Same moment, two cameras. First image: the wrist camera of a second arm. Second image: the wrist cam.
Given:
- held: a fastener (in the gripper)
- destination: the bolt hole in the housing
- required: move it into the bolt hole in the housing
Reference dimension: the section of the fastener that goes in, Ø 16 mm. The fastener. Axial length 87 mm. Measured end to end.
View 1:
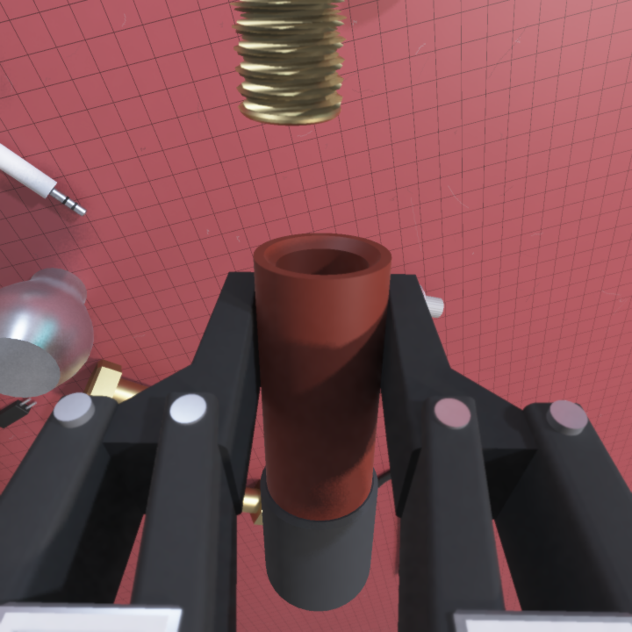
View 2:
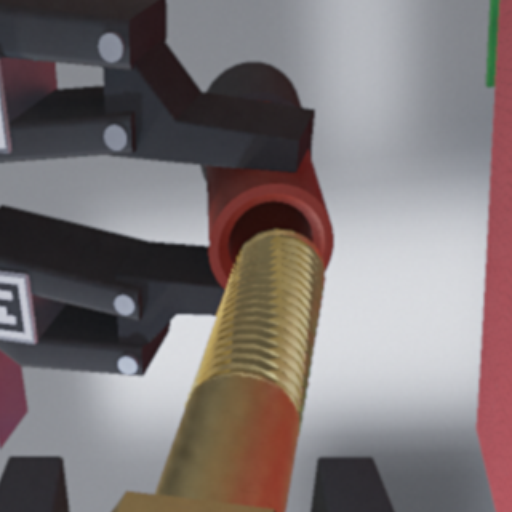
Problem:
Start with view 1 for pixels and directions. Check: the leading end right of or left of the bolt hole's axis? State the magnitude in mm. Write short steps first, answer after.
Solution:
Leading end at (290, 112), bolt hole at (322, 253)
Gap along the axis ≈ 22.7 mm
Pushed straight in, it lands at (293, 253)
Its miss has a component of 29.4 px left
Scale that way ≈ 5.67 px/mm
Offset = 29.4 / 5.67 = 5.2 mm
Answer: left, 5.2 mm
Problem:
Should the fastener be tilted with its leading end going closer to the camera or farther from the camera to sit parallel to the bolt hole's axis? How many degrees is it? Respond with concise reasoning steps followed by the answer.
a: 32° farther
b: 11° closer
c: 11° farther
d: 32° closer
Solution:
Leading end at (290, 112)
10 mm back along its center line: (289, 35)
If it were straight, that would be at (289, 35)
The difference has a component of 1.3 px closer to the camera
At about 0.67 px/mm, that's 1.3 / 0.67 = 1.9 mm
Its tail end leans asin(1.9 / 10) = 11° that way, so its leading end points farther from the camera
Answer: b
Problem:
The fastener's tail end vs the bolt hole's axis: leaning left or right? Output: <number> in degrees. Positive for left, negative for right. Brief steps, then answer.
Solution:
Leading end at (290, 112)
10 mm back along its center line: (289, 35)
If it were straight, that would be at (289, 35)
The difference has a component of 0.5 px right
At about 7.1 px/mm, that's 0.5 / 7.1 = 0.1 mm
Its tail end leans asin(0.1 / 10) = 1° that way, so its leading end points left
Answer: -1
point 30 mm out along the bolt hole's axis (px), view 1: (325, 57)
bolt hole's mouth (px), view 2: (271, 248)
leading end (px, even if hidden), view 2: (280, 273)
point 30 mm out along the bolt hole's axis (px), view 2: (283, 322)
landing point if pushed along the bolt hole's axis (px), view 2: (271, 221)
